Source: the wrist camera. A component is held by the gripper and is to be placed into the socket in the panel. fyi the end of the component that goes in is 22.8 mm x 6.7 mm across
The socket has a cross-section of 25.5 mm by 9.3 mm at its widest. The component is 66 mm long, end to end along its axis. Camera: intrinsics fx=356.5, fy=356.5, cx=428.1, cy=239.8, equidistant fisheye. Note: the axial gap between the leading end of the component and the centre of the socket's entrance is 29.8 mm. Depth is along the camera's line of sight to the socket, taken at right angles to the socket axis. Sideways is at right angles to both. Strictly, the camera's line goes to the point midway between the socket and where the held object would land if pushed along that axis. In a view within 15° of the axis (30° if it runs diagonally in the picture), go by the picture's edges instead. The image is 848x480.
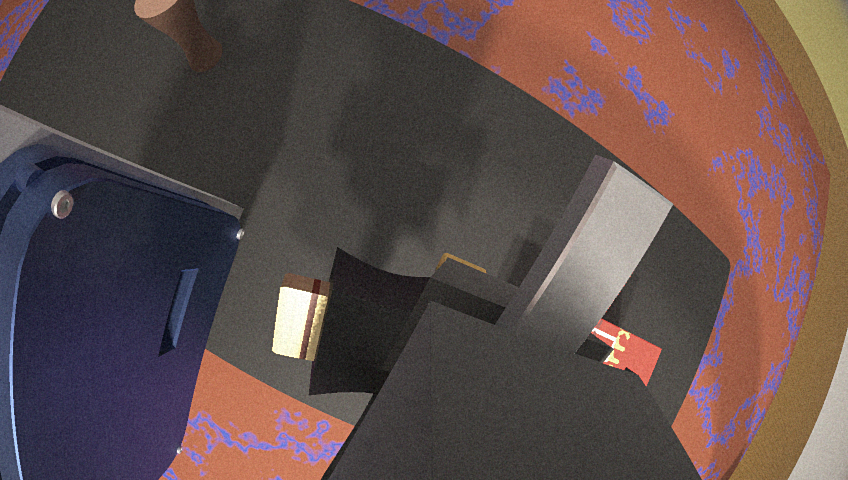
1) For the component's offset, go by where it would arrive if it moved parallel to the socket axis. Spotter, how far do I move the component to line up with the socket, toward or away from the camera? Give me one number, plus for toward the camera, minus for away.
-7.0 mm

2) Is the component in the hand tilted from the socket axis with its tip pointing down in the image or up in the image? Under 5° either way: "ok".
Down

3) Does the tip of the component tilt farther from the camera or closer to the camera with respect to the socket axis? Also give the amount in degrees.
Closer, 4°

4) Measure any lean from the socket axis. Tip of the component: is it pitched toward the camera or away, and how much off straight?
Toward, 4°

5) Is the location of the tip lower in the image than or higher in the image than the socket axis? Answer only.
Higher

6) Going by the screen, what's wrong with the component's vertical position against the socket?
It's high

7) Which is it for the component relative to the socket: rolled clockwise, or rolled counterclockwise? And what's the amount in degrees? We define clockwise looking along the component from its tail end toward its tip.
Counterclockwise, 26°
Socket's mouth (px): (177, 312)
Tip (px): (277, 313)
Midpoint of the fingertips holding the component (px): (428, 326)
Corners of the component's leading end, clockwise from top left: (285, 274), (276, 336), (272, 350), (280, 287)
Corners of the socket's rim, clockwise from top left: (182, 273), (196, 271), (174, 346), (160, 353)
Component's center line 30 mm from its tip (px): (385, 335)
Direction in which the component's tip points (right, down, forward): [-0.93, -0.23, -0.29]
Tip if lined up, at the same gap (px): (264, 356)
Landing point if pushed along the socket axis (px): (186, 268)
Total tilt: 12°
